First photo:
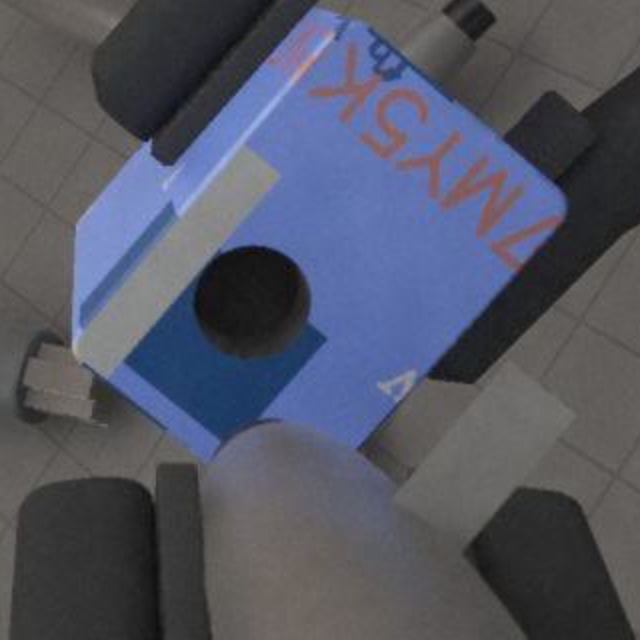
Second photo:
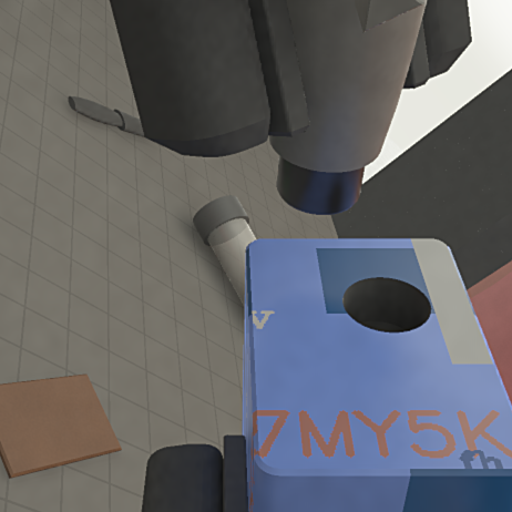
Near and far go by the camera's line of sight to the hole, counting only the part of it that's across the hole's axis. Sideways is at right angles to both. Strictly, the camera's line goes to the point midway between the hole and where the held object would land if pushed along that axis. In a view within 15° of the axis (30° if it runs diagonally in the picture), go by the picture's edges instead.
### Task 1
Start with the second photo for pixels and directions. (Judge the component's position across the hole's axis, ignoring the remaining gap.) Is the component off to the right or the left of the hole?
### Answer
It's off to the left.
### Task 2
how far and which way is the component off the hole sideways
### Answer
7.2 mm left
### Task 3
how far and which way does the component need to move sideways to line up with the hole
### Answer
7.2 mm right
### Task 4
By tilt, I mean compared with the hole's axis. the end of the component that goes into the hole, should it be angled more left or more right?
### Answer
right
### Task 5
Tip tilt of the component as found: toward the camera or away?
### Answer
As found, the tip is tilted 5° away from the camera.
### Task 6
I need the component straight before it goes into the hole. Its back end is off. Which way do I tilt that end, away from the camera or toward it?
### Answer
Away from the camera.
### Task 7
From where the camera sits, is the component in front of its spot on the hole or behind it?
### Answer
behind
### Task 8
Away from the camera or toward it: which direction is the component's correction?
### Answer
Toward the camera.
